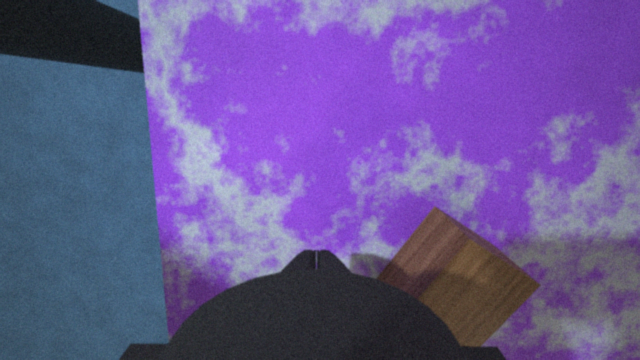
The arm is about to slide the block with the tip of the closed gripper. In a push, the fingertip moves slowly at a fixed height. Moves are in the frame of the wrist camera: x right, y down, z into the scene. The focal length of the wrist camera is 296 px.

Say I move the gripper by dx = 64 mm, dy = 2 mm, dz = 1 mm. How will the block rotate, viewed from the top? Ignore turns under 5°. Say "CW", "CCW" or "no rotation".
CW
